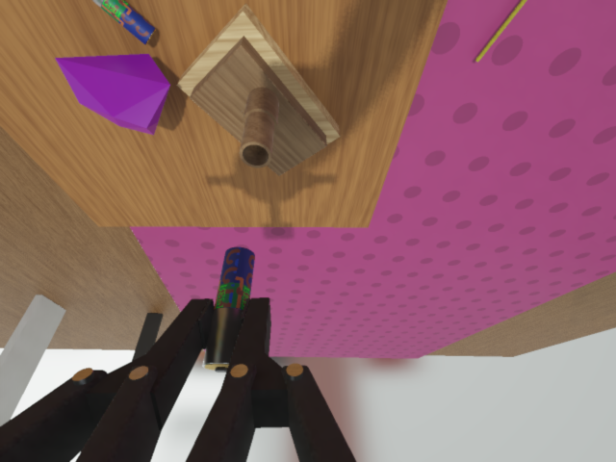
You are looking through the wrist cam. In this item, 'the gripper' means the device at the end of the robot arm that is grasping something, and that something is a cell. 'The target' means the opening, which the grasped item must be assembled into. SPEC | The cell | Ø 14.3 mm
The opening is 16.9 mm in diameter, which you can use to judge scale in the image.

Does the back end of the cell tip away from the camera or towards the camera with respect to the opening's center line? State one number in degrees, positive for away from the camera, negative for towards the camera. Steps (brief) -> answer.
If it were straight, the cell would be seen about 60° from end-on
It's seen about 59° from end-on
Its back end leans 60 - 59 = 1° towards the camera, so its tip points away from the camera
Final answer: -1
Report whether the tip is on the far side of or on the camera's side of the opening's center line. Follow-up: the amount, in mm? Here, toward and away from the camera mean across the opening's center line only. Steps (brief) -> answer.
Tip at [240, 254], opening at [255, 155]
Gap along the axis ≈ 75.9 mm
Pushed straight in, it lands at [255, 153]
Its miss has a component of 1.7 px towards the camera
Scale that way ≈ 1.22 px/mm
Offset = 1.7 / 1.22 = 1.4 mm
Final answer: camera's side, 1.4 mm
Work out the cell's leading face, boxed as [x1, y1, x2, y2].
[225, 246, 255, 261]
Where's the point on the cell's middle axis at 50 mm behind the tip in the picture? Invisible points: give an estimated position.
[222, 367]
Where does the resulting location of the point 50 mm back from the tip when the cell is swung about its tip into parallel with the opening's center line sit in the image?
[223, 368]
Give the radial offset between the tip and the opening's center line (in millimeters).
1.4 mm
